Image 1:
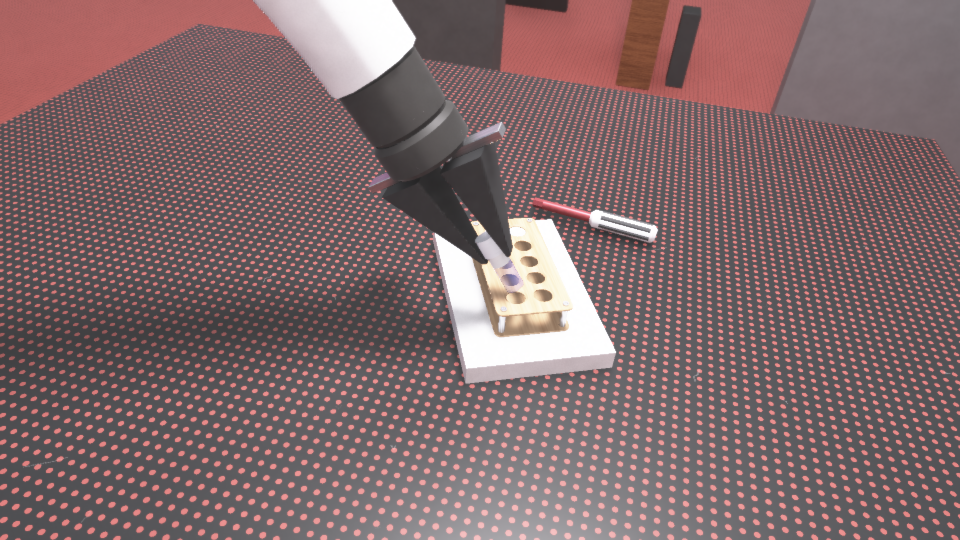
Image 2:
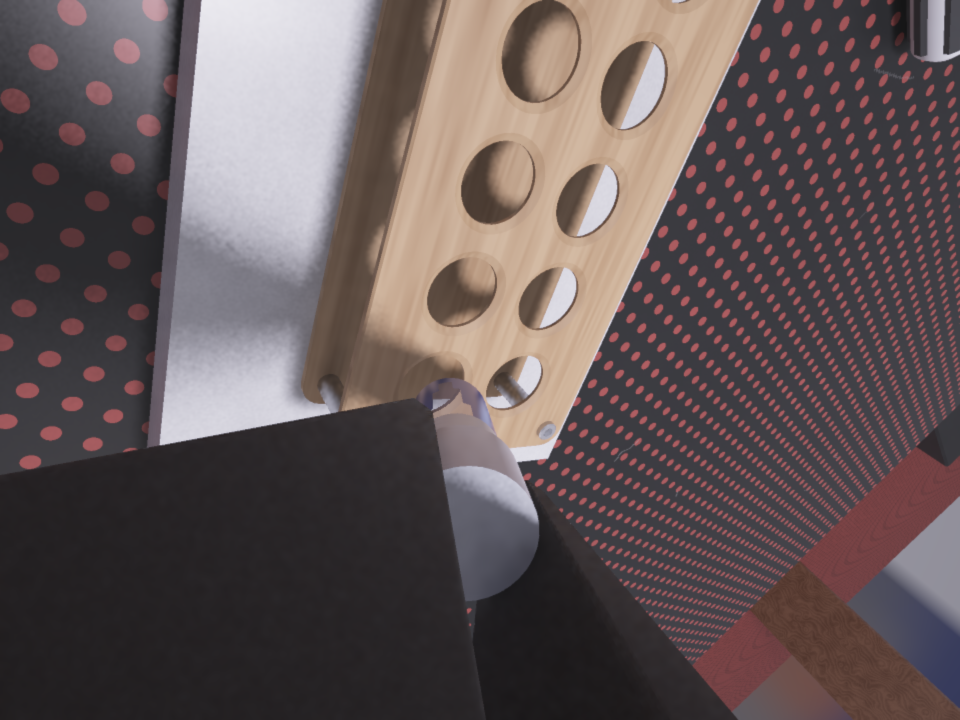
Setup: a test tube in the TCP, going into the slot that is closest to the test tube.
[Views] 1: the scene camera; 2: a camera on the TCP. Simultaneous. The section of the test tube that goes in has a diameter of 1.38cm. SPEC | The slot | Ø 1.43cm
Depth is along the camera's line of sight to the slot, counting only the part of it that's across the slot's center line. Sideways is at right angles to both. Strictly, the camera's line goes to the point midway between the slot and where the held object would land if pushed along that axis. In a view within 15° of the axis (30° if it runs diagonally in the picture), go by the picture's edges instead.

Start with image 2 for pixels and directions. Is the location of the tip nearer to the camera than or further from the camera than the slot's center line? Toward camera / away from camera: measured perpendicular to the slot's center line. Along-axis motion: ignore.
nearer
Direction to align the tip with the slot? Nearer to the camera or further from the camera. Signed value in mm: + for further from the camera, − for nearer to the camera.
1.1
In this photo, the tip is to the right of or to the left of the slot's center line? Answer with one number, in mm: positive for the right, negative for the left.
-0.4
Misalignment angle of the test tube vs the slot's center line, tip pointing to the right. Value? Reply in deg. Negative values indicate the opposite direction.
8
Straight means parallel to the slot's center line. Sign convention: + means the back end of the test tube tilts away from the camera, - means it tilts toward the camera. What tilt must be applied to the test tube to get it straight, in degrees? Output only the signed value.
+33
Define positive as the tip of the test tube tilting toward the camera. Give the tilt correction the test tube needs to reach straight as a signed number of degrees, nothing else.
33
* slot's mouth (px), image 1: [516, 296]
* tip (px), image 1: [515, 287]
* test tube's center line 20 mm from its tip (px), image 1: [503, 265]
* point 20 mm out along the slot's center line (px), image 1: [518, 275]
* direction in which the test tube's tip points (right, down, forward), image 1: [0.47, 0.79, 0.39]
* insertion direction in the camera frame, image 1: [-0.06, 0.78, 0.63]
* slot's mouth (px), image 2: [434, 388]
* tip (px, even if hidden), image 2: [449, 412]
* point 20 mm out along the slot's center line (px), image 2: [482, 454]
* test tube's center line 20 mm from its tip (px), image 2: [454, 451]
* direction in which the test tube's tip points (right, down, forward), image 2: [-0.09, -0.22, 0.97]
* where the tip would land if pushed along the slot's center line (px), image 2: [430, 386]
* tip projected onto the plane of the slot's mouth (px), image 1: [514, 296]
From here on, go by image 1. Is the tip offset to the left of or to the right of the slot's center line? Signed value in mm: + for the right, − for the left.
-1.1
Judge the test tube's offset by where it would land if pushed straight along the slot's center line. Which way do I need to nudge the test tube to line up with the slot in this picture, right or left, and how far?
Right, 1.1 mm
